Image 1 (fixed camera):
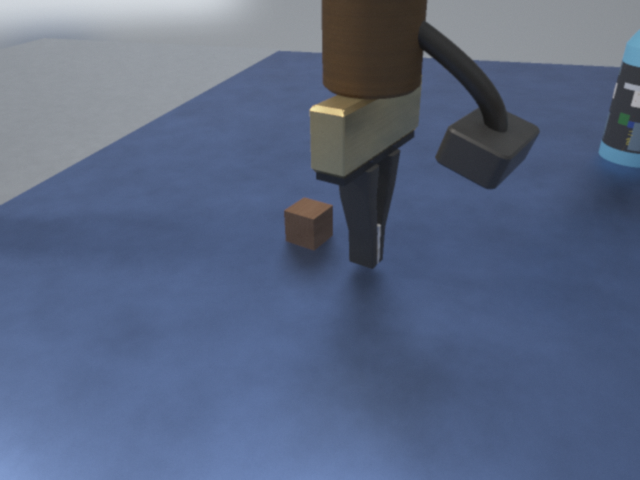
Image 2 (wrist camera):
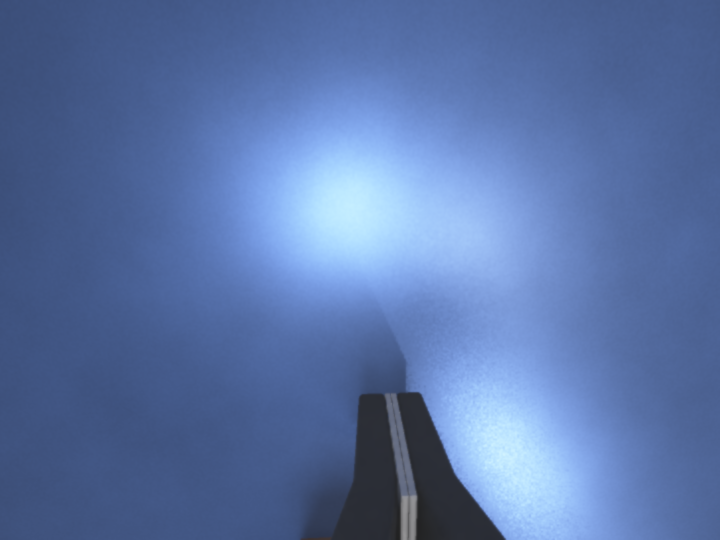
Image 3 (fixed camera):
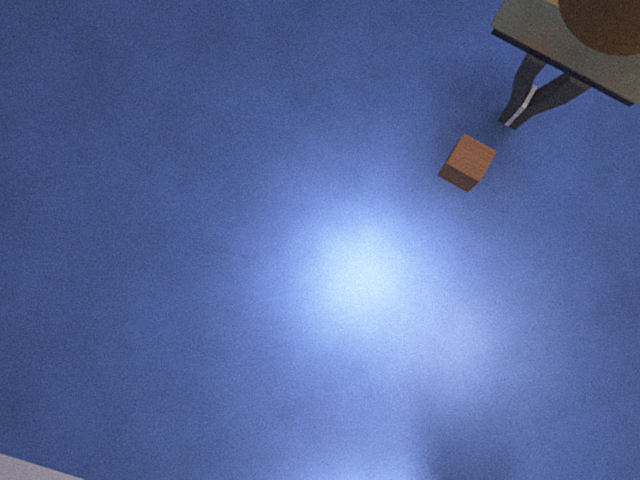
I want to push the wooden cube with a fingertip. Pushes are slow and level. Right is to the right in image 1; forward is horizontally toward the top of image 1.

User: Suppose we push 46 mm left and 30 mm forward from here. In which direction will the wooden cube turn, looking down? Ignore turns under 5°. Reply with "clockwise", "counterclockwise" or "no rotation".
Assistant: clockwise
